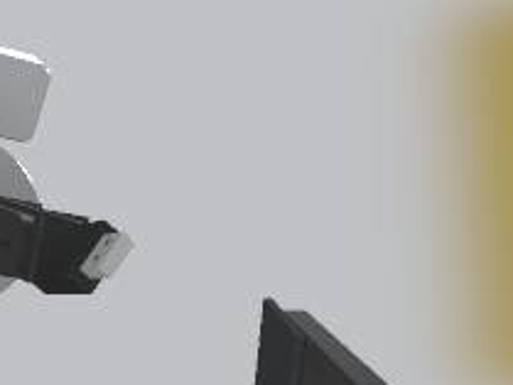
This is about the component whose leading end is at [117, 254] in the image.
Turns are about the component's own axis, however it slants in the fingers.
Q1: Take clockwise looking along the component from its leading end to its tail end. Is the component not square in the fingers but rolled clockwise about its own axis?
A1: Yes
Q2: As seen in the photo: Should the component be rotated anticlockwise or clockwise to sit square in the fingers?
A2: Anticlockwise
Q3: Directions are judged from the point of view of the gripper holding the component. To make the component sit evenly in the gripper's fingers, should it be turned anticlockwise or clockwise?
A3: Clockwise
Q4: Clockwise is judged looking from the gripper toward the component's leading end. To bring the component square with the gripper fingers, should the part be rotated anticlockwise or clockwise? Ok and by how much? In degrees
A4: Clockwise, 30°
